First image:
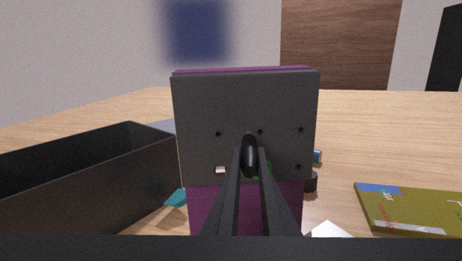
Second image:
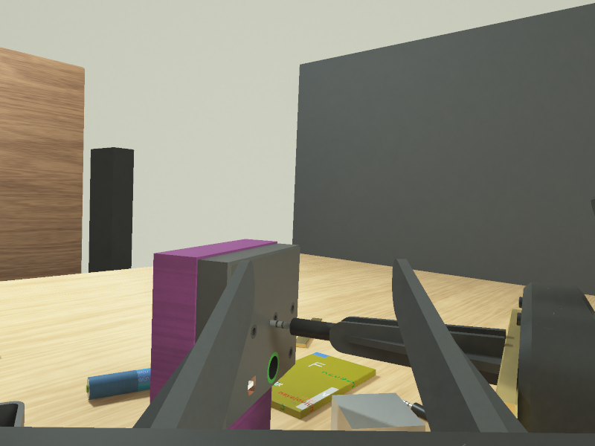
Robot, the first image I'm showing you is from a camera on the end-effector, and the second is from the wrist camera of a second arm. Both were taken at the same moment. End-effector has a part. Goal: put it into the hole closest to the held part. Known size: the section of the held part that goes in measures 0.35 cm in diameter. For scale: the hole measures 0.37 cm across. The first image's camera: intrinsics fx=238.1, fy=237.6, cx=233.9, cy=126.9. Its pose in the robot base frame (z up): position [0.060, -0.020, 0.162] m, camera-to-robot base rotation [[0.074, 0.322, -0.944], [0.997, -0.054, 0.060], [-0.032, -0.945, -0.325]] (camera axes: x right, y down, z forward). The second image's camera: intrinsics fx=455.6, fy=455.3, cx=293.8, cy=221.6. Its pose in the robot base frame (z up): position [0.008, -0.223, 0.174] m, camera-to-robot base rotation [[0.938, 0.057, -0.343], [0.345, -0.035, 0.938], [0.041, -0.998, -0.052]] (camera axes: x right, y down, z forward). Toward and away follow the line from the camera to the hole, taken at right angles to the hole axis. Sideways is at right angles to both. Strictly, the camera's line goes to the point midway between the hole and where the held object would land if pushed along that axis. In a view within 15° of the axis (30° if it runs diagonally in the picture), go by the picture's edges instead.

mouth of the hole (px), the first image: [260, 131]
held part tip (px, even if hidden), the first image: [248, 133]
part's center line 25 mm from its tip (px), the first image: [249, 147]
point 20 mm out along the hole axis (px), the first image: [266, 143]
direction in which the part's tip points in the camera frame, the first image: [0.05, -0.29, 0.95]
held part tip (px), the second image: [270, 323]
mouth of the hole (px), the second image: [275, 318]
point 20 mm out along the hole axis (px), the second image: [309, 323]
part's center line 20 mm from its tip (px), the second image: [303, 327]
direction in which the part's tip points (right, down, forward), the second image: [-0.89, -0.02, 0.46]
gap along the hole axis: 0 mm
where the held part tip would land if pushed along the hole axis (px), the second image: [269, 322]
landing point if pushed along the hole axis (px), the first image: [248, 133]
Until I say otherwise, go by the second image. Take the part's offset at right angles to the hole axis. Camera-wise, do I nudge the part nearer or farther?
farther
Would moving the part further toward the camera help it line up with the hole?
No
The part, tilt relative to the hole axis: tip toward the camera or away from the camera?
away
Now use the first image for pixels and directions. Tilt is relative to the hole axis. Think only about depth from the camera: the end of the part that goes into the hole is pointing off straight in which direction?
Away from the camera
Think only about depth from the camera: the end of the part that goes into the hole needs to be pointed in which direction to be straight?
Toward the camera
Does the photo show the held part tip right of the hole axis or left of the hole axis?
left
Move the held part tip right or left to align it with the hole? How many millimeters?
7 mm right
